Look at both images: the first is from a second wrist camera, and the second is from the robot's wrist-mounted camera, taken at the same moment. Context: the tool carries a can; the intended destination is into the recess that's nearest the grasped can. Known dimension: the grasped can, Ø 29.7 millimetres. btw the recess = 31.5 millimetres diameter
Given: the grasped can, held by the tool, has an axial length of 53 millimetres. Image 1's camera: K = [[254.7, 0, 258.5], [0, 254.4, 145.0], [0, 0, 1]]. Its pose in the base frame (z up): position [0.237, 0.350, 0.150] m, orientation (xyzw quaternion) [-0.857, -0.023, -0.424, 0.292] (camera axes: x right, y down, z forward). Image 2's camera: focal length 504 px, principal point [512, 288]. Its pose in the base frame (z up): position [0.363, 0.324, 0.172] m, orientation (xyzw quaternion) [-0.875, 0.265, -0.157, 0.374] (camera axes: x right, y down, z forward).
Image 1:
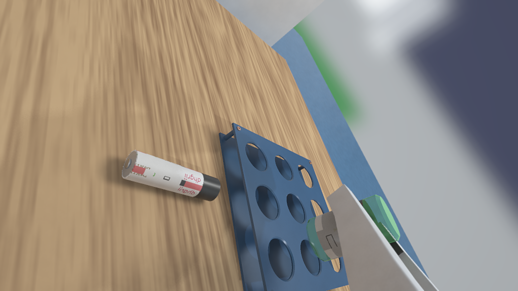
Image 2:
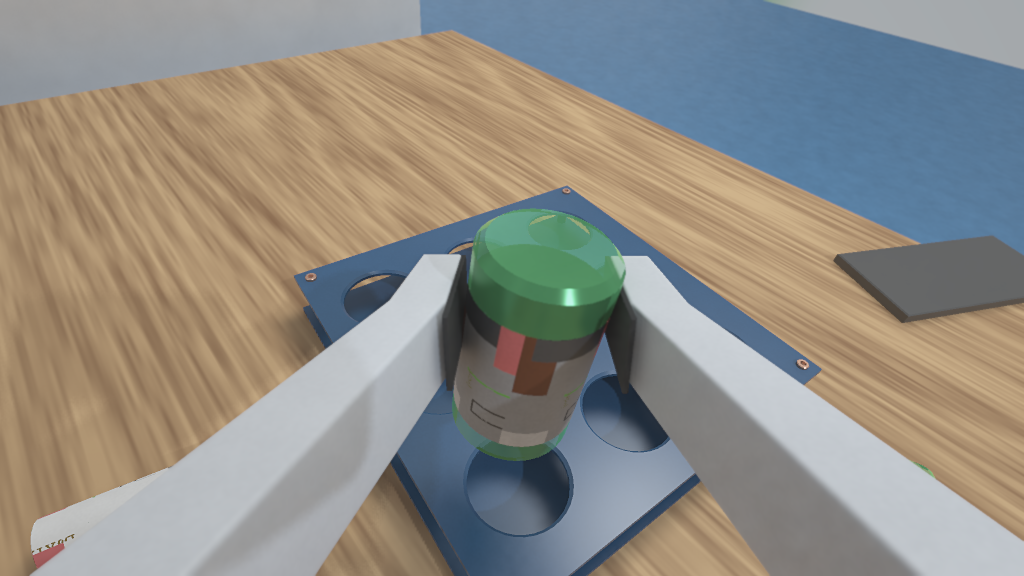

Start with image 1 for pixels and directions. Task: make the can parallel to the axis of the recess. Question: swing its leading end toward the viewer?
No
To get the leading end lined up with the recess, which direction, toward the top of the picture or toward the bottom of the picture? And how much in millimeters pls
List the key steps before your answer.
Leading end at [315, 240], recess at [281, 258]
Gap along the axis ≈ 35.0 mm
Pushed straight in, it lands at [277, 253]
Its miss has a component of 5.4 px toward the top of the picture
Scale that way ≈ 1.4 px/mm
Offset = 5.4 / 1.4 = 3.9 mm
Answer: Down, 3.9 mm
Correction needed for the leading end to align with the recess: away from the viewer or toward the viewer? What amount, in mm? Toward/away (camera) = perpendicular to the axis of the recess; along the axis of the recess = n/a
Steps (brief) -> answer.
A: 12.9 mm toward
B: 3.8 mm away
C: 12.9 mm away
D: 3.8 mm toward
Image 1: leading end at [315, 240], recess at [281, 258]
Image 2: leading end at [509, 412], recess at [518, 479]
Let g be the gap along the axis, d the offset away from image 1's camera, and s the offset downward in image 1
s ≈ -3.8 mm
In image 1 it looks 26.9 mm out along the axis: 0.83 g + 0.56 d + 0.01 s = 26.9
In image 2 it looks -5.3 mm across the axis (right is positive): 0.58 d + 0.82 s = -5.3
Solving: g = 35.0 mm, d = -3.8 mm
Answer: B
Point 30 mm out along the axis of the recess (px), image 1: [314, 246]
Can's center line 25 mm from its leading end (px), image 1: [348, 229]
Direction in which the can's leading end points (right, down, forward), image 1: [-0.80, 0.44, 0.41]
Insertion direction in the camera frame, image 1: [-0.74, 0.48, 0.47]
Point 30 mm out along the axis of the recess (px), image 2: [528, 424]
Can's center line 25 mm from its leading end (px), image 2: [526, 345]
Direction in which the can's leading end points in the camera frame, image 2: [-0.16, 0.76, 0.63]
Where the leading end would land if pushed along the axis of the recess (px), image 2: [501, 478]
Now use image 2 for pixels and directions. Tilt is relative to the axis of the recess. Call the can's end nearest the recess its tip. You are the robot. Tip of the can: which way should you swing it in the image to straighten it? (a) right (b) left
a
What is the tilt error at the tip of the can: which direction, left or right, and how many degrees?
Left, 4°
